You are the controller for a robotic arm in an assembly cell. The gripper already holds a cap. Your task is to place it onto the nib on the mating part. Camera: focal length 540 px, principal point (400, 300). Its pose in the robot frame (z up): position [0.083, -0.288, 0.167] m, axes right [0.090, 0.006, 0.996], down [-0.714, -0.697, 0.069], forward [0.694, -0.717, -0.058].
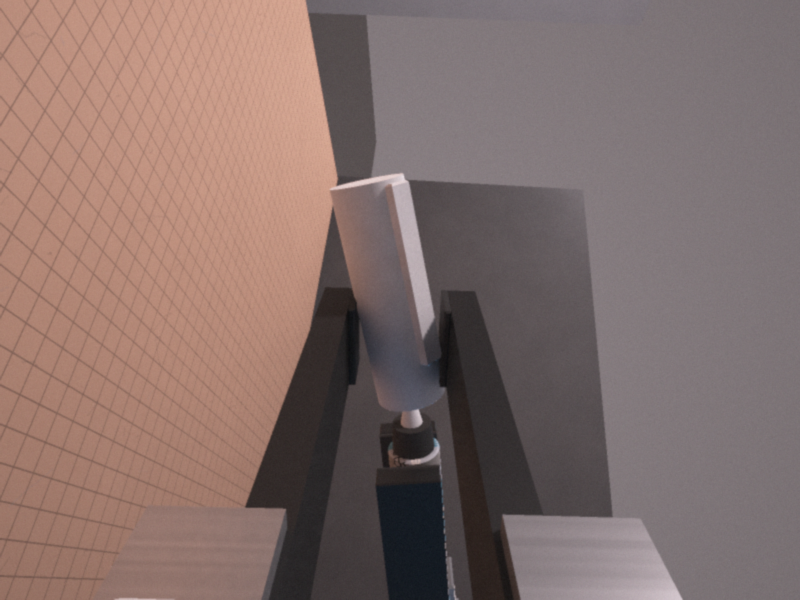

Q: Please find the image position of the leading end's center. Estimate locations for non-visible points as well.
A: (411, 394)
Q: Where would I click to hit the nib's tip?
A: (410, 405)
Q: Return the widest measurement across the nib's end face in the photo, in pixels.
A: 13 px
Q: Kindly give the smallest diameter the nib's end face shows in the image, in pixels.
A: 7 px
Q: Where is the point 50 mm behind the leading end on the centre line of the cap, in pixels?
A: (373, 213)
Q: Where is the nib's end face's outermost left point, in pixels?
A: (403, 405)
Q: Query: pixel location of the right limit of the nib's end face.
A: (416, 404)
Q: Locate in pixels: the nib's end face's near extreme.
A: (410, 408)
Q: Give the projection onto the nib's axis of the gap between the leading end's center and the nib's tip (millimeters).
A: 24.4 mm
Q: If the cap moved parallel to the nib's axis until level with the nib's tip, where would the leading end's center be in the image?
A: (417, 469)
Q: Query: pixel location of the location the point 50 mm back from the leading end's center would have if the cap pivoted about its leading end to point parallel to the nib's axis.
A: (396, 212)
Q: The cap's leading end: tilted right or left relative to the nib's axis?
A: right
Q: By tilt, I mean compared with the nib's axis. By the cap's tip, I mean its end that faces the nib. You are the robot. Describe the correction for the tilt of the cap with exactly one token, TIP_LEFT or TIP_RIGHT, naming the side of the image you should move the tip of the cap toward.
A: TIP_LEFT
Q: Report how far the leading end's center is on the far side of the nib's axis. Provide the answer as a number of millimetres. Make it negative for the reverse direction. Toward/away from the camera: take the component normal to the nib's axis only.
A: -35.0
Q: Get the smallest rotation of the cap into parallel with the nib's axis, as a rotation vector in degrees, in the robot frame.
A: [6, -3, 3]
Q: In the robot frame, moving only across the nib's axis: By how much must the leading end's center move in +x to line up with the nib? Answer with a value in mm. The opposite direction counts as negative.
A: 31.2
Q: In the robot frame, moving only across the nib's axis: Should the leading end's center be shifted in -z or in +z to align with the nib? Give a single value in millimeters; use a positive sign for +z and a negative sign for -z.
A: -4.4
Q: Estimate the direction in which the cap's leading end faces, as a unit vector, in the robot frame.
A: [-0.46, -0.86, 0.24]
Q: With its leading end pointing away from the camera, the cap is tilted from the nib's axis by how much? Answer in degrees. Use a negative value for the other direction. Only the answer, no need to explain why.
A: -4
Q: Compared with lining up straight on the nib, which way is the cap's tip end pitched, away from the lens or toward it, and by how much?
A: Toward the lens, 4°
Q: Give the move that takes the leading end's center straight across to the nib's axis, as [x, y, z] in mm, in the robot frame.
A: [31.2, -15.2, -4.4]
